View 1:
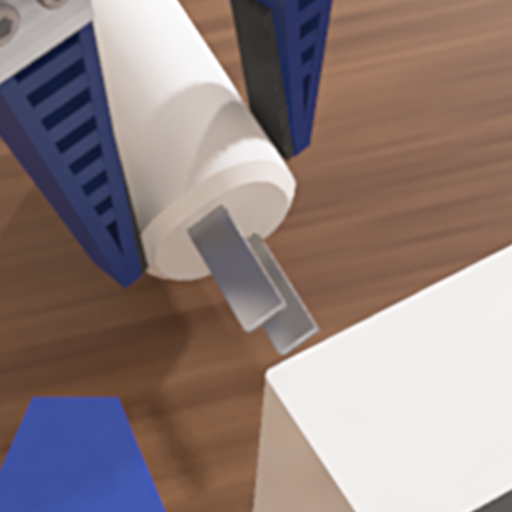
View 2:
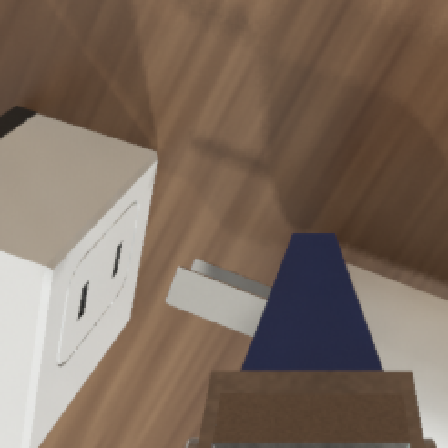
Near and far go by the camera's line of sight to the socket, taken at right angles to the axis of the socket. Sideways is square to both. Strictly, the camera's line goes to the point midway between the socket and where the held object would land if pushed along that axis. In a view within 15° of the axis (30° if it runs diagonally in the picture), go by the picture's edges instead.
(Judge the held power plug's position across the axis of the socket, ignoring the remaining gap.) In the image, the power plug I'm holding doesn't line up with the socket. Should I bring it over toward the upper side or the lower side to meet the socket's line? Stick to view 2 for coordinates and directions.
lower

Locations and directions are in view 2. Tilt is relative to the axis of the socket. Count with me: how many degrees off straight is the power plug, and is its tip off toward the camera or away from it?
2 degrees, toward the camera.

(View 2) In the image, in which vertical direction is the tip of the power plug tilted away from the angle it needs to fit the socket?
Up

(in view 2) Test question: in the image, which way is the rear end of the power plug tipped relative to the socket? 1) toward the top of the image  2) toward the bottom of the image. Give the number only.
2

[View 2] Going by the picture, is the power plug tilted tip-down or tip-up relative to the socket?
tip-up
